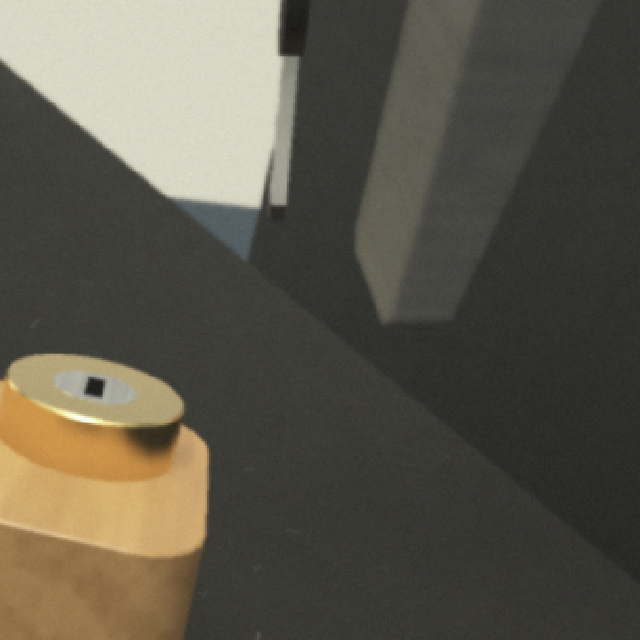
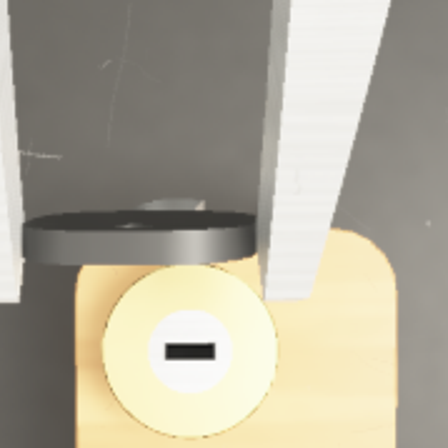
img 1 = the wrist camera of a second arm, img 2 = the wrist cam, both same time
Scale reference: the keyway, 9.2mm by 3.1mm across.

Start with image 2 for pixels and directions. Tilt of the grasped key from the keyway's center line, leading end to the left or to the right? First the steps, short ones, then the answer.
Leading end at (175, 207)
50 mm back along its center line: (127, 247)
If it were straight, that would be at (170, 182)
The difference has a component of 43.1 px to the left
At about 10.31 px/mm, that's 43.1 / 10.31 = 4.2 mm
Its back end leans asin(4.2 / 50) = 5° that way, so its leading end points to the right
Answer: right
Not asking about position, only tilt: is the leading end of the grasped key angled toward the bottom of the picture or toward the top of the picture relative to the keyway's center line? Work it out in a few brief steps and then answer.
Leading end at (175, 207)
50 mm back along its center line: (127, 247)
If it were straight, that would be at (170, 182)
The difference has a component of 64.3 px toward the bottom of the picture
At about 10.3 px/mm, that's 64.3 / 10.3 = 6.2 mm
Its back end leans asin(6.2 / 50) = 7° that way, so its leading end points toward the top of the picture
Answer: up
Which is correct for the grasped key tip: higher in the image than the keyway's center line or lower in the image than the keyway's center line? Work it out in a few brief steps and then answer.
Leading end at (175, 207), keyway at (190, 351)
Gap along the axis ≈ 34.0 mm
Pushed straight in, it lands at (177, 216)
Its miss has a component of 135.0 px toward the top of the picture
Scale that way ≈ 5.83 px/mm
Offset = 135.0 / 5.83 = 23.2 mm
Answer: higher
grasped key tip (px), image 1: (275, 219)
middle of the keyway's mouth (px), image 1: (95, 387)
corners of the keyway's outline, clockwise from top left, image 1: (88, 376), (106, 380), (102, 398), (83, 394)
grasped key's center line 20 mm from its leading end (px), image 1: (286, 96)
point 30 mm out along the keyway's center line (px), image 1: (129, 217)
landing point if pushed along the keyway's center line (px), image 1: (232, 413)
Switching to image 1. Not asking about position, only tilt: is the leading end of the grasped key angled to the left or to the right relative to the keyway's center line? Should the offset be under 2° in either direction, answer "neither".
right
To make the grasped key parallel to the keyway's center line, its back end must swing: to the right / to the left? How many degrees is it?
7° right
